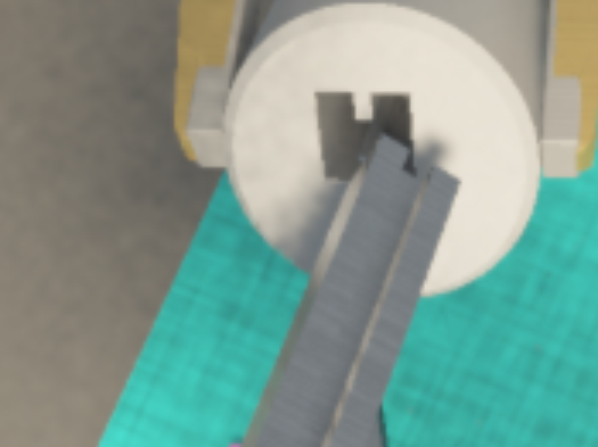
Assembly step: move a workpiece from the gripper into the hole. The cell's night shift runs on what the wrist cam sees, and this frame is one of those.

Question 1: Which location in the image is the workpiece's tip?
(404, 182)
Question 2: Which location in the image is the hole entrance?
(365, 138)
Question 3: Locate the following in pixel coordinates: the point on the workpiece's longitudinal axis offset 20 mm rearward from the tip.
(365, 283)
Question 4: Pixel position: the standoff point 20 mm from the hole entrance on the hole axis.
(345, 201)
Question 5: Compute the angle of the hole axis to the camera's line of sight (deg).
28
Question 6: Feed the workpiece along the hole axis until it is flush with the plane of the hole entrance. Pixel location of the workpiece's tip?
(417, 135)
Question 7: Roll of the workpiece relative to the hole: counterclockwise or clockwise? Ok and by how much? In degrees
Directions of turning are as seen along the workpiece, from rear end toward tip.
32° clockwise
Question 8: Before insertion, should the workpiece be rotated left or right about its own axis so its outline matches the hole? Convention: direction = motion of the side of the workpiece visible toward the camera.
Left
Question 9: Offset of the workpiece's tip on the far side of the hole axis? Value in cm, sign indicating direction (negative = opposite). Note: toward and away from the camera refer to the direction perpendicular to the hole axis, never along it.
-0.3
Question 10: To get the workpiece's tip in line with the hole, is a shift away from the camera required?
Yes
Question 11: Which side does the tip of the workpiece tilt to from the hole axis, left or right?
Right
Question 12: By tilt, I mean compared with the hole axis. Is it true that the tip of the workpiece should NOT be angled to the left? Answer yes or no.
no
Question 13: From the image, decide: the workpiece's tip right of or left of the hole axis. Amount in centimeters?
0.7 cm right
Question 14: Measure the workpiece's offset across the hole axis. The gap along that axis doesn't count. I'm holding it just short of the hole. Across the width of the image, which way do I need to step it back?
To the left.
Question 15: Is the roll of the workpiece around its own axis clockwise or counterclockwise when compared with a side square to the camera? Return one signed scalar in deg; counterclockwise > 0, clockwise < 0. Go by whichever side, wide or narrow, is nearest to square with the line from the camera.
-10
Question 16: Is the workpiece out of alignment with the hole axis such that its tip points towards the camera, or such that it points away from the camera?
Towards
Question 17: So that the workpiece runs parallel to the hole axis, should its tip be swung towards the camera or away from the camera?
Away
